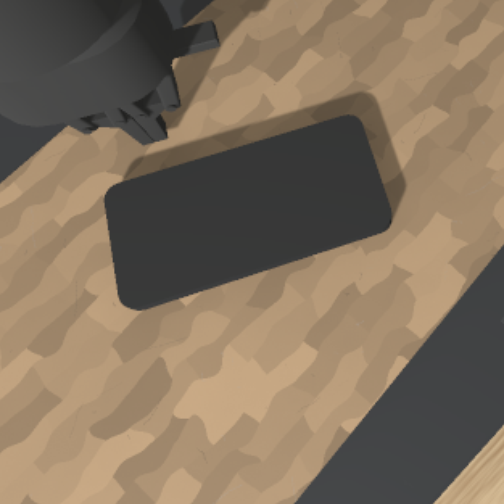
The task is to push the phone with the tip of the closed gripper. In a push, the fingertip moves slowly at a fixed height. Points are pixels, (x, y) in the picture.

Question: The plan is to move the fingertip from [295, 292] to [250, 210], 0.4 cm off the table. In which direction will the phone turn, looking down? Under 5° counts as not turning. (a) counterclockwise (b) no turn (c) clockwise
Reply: b

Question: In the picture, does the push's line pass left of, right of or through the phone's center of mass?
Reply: Through it

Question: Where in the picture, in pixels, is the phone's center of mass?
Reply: [248, 207]

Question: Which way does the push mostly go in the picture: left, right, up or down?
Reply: up
